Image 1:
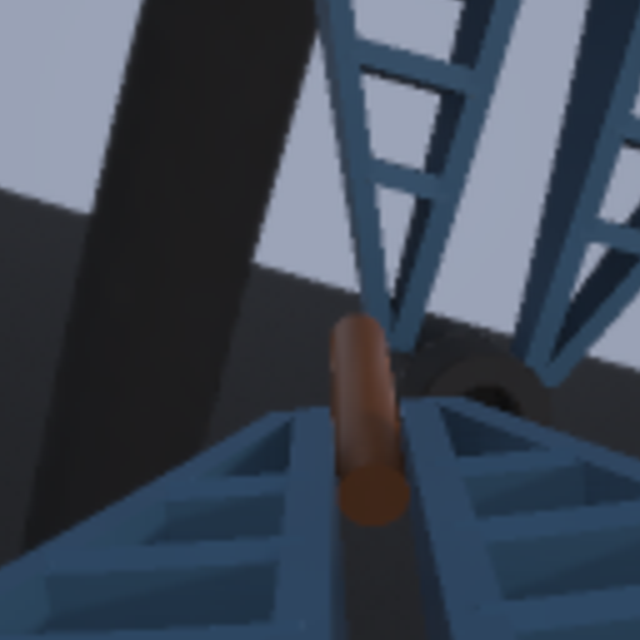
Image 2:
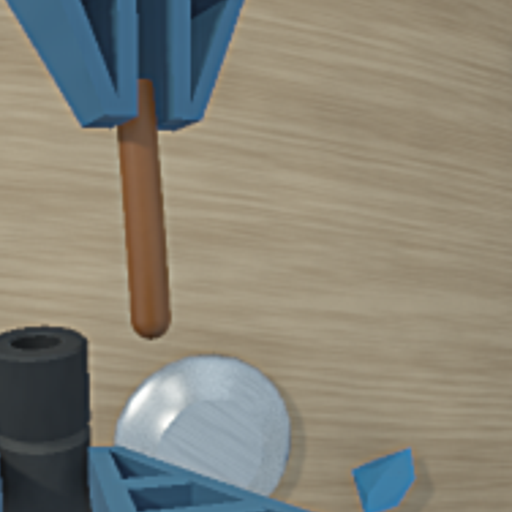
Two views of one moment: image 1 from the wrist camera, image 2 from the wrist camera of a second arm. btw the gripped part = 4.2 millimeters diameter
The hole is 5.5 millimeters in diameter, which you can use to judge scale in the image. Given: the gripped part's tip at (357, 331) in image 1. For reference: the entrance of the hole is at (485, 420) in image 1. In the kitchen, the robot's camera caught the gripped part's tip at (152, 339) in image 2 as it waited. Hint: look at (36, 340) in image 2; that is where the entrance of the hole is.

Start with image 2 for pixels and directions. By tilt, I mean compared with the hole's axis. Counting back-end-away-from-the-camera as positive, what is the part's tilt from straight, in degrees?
14 degrees
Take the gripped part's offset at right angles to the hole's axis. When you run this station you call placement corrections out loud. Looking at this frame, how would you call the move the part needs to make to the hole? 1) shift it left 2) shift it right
1
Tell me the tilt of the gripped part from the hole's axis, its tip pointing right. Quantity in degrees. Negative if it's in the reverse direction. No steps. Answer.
1
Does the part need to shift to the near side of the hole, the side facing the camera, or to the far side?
far
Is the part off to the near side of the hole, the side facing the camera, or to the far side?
near
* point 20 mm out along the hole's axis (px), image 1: (546, 480)
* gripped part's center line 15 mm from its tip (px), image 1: (365, 412)
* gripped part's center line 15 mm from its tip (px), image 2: (142, 193)
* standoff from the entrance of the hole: 1 mm
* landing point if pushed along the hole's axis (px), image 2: (152, 346)
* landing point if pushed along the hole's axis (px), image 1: (356, 330)
